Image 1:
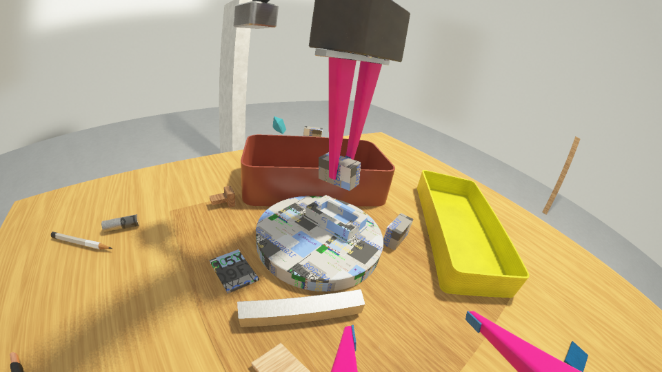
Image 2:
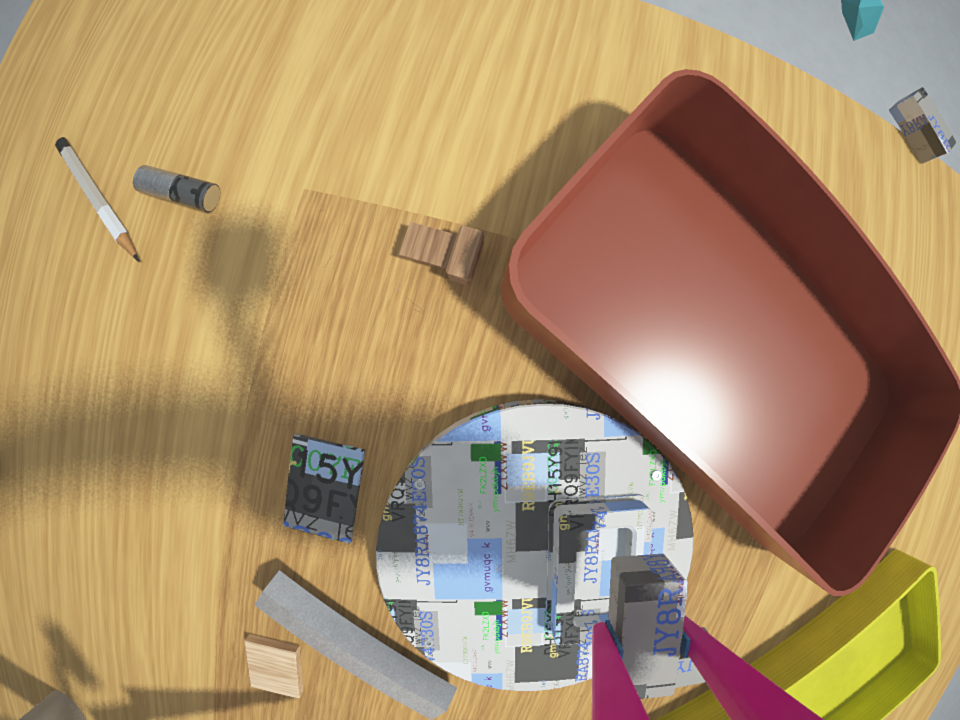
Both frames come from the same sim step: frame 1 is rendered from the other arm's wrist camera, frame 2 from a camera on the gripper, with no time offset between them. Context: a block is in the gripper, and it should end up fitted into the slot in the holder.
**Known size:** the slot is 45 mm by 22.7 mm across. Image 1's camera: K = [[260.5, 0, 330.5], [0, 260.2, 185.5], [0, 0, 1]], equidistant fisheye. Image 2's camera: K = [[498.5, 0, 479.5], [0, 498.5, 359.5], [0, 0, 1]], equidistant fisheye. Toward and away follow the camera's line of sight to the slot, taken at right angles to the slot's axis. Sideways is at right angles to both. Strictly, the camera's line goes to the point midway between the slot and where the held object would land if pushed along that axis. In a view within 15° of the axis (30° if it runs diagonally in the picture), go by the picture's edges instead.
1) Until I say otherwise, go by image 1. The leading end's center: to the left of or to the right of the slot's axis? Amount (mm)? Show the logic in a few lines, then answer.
Leading end at [338, 181], slot at [337, 211]
Gap along the axis ≈ 35.4 mm
Pushed straight in, it lands at [334, 208]
Its miss has a component of 3.5 px left
Scale that way ≈ 0.89 px/mm
Offset = 3.5 / 0.89 = 3.9 mm
So: Left, 3.9 mm
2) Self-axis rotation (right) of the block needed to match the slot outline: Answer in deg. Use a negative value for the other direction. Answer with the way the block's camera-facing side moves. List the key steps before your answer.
Across its leading end, its midline runs from [323, 175] to [354, 187]
Matched to the slot, that would run from [323, 175] to [354, 187]
So it's rolled about 0°
So: 0
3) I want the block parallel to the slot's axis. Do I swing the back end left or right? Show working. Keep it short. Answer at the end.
Leading end at [338, 181]
20 mm back along its center line: [339, 164]
If it were straight, that would be at [341, 164]
The difference has a component of 2.2 px left
At about 0.98 px/mm, that's 2.2 / 0.98 = 2.2 mm
Its back end leans asin(2.2 / 20) = 6° that way, so its leading end points right
So: Right
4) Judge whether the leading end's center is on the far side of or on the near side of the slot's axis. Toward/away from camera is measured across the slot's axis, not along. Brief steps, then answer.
Image 1: leading end at [338, 181], slot at [337, 211]
Image 2: leading end at [634, 610], slot at [603, 581]
Let g be the gap along the axis, d the offset away from image 1's camera, and s the offset to the right in image 1
s ≈ -3.9 mm
In image 1 it looks 31.9 mm out along the axis: 0.82 g + 0.57 d = 31.9
In image 2 it looks 4.8 mm across the axis (right is positive): 1.0 d + 0.06 s = 4.8
Solving: g = 35.4 mm, d = 5.0 mm
So: Far side
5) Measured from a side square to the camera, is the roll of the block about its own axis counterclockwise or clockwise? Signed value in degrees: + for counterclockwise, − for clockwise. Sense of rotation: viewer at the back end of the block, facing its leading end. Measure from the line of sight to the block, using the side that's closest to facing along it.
-35
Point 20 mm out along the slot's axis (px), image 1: [339, 196]
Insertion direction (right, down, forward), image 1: [-0.13, 0.86, 0.49]
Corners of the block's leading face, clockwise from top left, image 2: [611, 556], [665, 552], [655, 657], [604, 661]
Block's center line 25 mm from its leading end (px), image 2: [651, 644]
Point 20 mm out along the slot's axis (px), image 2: [615, 604]
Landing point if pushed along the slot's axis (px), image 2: [609, 567]
